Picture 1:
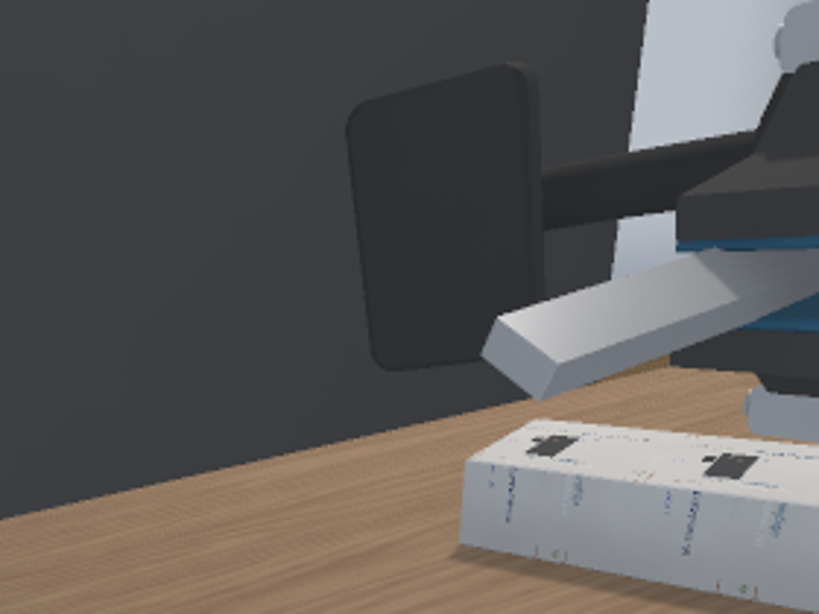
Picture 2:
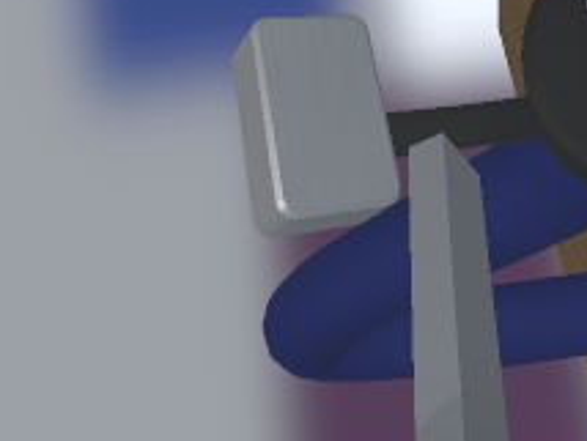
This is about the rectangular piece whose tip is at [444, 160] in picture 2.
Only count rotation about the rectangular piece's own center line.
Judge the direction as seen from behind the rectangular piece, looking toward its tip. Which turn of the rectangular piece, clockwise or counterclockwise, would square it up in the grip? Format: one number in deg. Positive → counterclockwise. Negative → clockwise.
-29
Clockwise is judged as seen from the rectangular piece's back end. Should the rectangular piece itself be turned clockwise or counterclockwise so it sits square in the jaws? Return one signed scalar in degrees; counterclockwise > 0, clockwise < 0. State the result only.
-29
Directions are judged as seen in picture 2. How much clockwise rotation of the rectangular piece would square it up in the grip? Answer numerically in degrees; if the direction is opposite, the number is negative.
29
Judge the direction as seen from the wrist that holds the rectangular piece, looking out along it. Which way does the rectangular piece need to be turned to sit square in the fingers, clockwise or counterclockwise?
Clockwise
